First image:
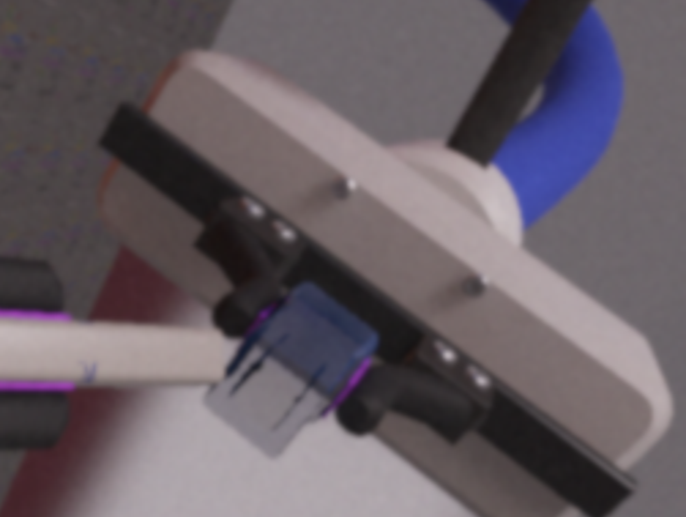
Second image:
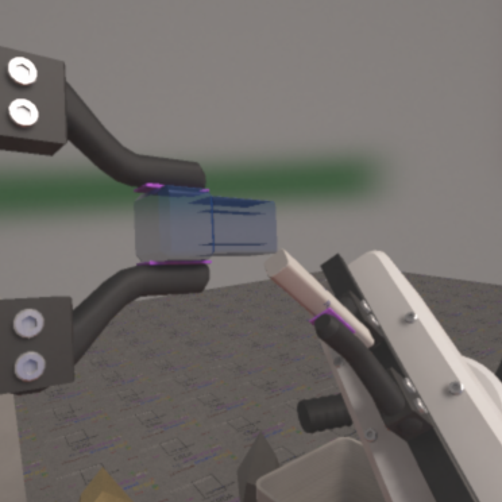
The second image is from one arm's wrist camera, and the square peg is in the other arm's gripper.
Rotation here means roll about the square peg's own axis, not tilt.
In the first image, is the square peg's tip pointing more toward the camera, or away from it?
Away
